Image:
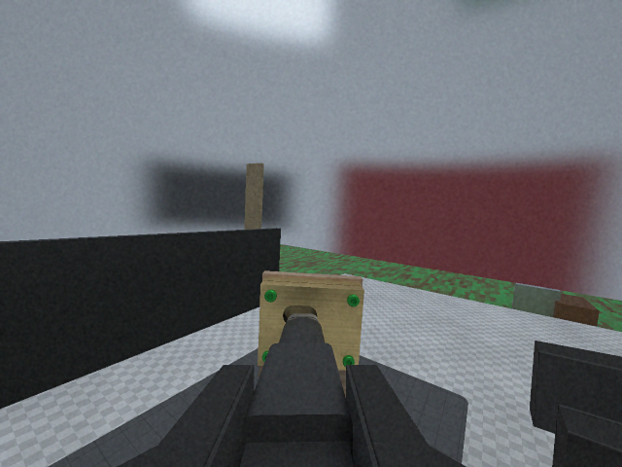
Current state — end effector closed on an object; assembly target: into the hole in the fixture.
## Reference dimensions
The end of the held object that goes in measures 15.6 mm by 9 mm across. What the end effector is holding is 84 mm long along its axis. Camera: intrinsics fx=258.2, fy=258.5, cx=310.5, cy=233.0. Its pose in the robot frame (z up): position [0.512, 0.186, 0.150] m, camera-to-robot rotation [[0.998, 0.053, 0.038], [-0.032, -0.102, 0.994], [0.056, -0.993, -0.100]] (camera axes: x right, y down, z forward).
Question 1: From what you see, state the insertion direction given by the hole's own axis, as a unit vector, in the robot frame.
[0.04, 1.00, 0.00]
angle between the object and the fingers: 4°
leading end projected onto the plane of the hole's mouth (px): (303, 318)
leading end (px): (302, 321)
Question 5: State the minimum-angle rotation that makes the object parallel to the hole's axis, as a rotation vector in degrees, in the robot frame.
[2, 0, -1]
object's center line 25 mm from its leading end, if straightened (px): (300, 348)
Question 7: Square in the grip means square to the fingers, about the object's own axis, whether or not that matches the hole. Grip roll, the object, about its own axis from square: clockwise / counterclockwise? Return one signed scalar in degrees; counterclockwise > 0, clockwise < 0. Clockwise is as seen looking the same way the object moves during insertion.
0
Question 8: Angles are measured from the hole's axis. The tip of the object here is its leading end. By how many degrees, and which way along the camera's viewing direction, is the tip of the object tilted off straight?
2° away from the camera
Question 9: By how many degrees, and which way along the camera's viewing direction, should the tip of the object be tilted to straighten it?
2° toward the camera
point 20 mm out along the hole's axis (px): (297, 334)
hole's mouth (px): (300, 316)
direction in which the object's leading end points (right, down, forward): [-0.02, -0.07, 1.00]
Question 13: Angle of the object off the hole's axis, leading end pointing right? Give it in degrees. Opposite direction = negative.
-1
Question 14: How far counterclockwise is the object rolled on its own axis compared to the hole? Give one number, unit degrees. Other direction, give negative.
3
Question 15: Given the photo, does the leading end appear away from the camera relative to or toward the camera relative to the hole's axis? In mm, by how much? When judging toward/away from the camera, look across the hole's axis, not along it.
1.4 mm away
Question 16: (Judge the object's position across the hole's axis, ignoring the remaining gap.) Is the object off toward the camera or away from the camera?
away from the camera
